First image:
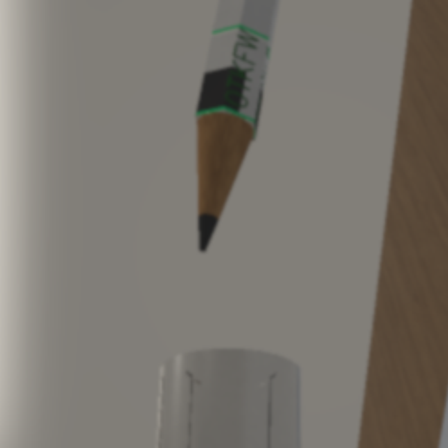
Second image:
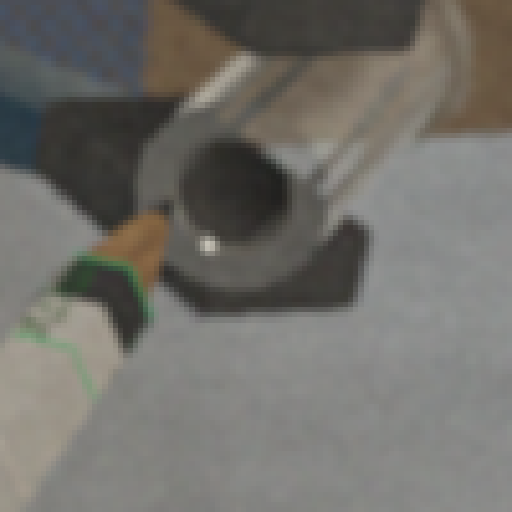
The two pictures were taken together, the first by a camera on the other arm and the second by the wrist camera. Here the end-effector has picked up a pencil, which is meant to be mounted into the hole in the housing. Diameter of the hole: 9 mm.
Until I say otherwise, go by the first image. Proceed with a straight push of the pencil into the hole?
Not yet. Swing the pencil's rear end 8° to the left, pivoting on its leading end. Move the pencil 3.8 mm to the right and 0.8 mm away from the viewer. Then push it straight in.
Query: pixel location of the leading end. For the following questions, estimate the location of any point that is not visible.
(202, 250)
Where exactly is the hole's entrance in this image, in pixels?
(231, 371)
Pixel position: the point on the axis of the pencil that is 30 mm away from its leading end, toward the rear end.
(241, 43)
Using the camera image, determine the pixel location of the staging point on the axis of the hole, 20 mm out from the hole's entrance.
(235, 213)
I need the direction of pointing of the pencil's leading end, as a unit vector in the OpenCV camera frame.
[-0.13, 0.89, -0.43]
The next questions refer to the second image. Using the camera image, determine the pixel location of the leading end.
(170, 203)
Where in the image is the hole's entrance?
(231, 196)
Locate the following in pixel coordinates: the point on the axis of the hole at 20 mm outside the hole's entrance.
(153, 274)
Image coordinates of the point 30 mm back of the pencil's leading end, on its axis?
(35, 388)
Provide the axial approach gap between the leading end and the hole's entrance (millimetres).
14.5 mm
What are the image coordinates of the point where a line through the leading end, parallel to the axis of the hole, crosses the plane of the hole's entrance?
(226, 149)
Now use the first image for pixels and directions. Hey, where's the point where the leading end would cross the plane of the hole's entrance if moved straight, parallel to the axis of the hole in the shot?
(197, 368)
